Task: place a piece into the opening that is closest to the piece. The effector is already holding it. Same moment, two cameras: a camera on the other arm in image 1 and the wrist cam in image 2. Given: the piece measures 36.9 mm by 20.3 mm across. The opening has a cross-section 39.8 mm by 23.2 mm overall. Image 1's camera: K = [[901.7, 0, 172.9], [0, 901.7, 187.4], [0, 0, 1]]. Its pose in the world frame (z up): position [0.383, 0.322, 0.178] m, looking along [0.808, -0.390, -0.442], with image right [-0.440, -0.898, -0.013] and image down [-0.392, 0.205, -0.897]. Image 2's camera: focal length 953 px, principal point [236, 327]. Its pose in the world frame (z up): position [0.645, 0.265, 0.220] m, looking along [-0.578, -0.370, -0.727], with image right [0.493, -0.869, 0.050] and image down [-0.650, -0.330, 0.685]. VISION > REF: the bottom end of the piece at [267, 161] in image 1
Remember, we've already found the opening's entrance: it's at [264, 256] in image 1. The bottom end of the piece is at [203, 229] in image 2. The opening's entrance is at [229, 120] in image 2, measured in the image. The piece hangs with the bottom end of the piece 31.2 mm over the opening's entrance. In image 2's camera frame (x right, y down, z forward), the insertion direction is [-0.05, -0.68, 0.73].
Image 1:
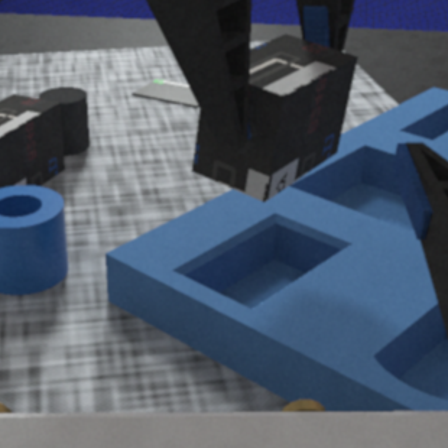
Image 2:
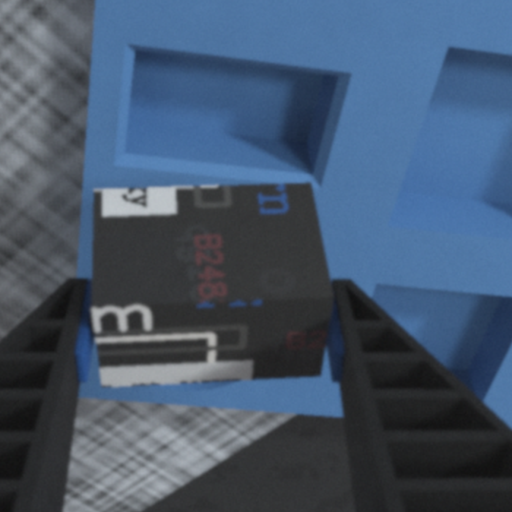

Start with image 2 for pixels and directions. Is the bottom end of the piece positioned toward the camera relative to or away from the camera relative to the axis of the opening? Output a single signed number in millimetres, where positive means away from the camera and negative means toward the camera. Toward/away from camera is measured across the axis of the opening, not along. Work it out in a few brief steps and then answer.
Image 2: leading end at [203, 229], opening at [229, 120]
Image 1: leading end at [267, 161], opening at [264, 256]
Let g be the gap along the axis, d the offset away from image 2's camera, and s the offset to the right in image 2
s ≈ -6.1 mm
In image 2 it looks 18.3 mm out along the axis: 0.52 g + 0.86 d + 0.03 s = 18.3
In image 1 it looks 23.4 mm out along the axis: 0.86 g - 0.22 d + 0.46 s = 23.4
Solving: g = 31.2 mm, d = 2.7 mm
So: 2.7
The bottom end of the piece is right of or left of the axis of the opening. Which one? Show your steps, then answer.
Leading end at [203, 229], opening at [229, 120]
Gap along the axis ≈ 31.2 mm
Pushed straight in, it lands at [199, 134]
Its miss has a component of 30.7 px left
Scale that way ≈ 4.99 px/mm
Offset = 30.7 / 4.99 = 6.2 mm
So: left
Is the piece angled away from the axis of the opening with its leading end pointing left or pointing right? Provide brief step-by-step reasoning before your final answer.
Leading end at [203, 229]
20 mm back along its center line: [210, 314]
If it were straight, that would be at [206, 304]
The difference has a component of 3.6 px right
At about 6.13 px/mm, that's 3.6 / 6.13 = 0.6 mm
Its tail end leans asin(0.6 / 20) = 2° that way, so its leading end points left
So: left
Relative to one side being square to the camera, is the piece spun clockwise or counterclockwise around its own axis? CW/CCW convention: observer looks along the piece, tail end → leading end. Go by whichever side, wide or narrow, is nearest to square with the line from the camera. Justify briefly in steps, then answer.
Across its leading end, its midline runs from [98, 232] to [306, 225]
Square to the camera, that would run from [99, 237] to [306, 220]
So it's rolled about 4° clockwise
So: clockwise
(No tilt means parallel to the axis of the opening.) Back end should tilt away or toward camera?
toward
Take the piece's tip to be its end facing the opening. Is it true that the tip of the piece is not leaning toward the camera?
No
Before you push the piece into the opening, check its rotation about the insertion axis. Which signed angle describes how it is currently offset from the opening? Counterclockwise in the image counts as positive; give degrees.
+8°
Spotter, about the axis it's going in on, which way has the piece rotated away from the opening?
Counterclockwise
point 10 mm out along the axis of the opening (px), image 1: [265, 224]
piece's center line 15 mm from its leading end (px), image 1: [277, 106]
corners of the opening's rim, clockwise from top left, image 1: [182, 270], [276, 217], [343, 244], [251, 303]
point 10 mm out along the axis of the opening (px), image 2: [231, 148]
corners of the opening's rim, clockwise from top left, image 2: [134, 54], [340, 80], [313, 179], [124, 158]
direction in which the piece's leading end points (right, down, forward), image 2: [-0.08, -0.77, 0.64]
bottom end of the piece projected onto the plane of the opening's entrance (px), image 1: [263, 269]
